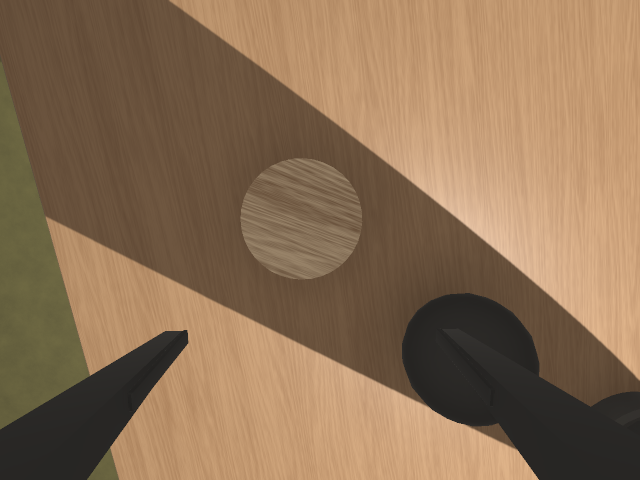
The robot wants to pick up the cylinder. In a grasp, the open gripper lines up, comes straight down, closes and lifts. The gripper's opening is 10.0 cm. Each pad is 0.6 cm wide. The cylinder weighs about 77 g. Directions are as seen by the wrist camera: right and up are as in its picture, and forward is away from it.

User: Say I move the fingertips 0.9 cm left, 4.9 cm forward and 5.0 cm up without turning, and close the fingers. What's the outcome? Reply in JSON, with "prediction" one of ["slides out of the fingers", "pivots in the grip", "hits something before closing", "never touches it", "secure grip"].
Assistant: {"prediction": "secure grip"}

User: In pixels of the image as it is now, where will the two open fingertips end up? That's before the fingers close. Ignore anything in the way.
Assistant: (208, 219) and (389, 219)

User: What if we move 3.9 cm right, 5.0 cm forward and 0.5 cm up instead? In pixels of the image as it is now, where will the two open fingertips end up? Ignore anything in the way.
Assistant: (294, 301) and (474, 300)

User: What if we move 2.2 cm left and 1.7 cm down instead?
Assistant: (133, 378) and (381, 376)

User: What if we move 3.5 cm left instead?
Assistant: (101, 336) and (349, 334)

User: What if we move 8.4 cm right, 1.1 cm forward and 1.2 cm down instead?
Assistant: (392, 356) and (619, 354)

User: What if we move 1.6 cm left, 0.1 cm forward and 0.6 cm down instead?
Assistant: (150, 349) and (396, 347)

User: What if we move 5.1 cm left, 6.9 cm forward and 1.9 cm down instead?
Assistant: (148, 335) and (313, 334)

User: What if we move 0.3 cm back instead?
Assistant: (185, 338) and (437, 336)

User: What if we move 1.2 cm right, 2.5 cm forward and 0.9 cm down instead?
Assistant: (233, 340) and (442, 339)
